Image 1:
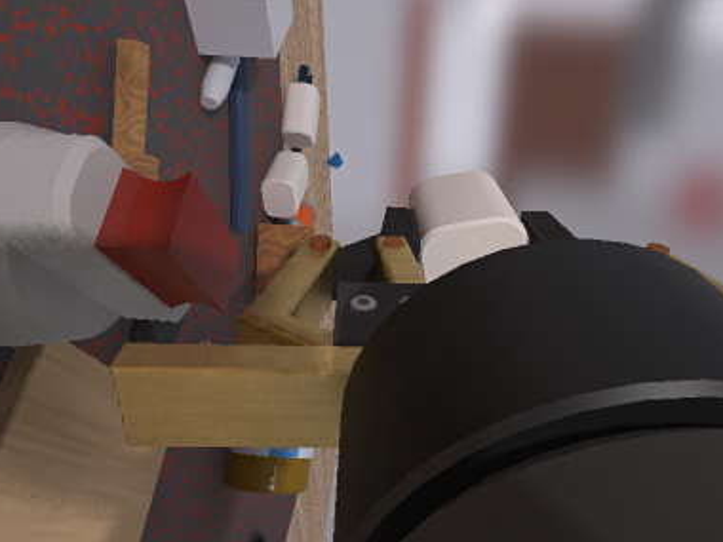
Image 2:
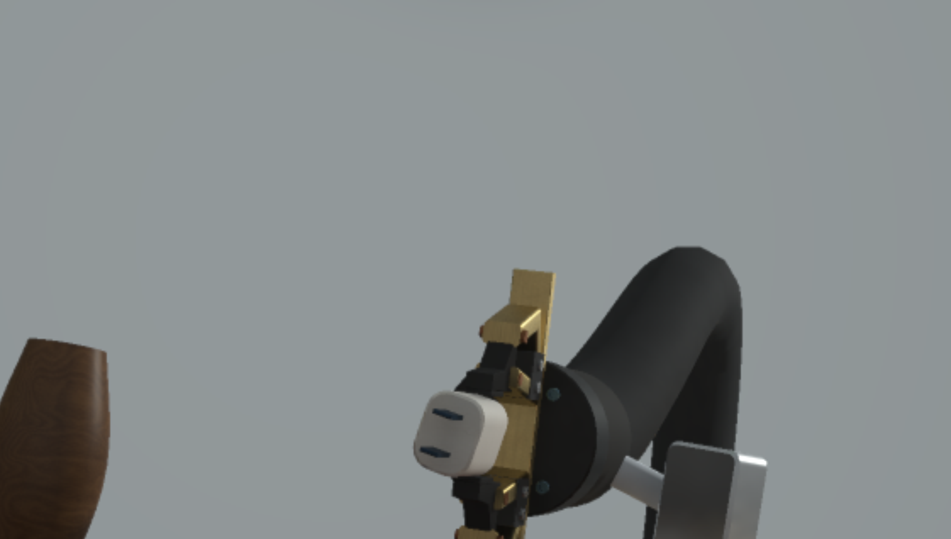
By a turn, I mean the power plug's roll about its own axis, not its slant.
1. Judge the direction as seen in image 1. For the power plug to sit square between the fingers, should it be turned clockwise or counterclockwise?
clockwise
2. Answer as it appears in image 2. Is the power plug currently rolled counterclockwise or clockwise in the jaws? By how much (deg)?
clockwise, 12°
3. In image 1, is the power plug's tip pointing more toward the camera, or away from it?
away
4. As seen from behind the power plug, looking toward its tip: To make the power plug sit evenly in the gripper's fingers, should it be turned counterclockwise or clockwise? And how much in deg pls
clockwise, 12°
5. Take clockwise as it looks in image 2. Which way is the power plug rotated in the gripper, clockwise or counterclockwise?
clockwise
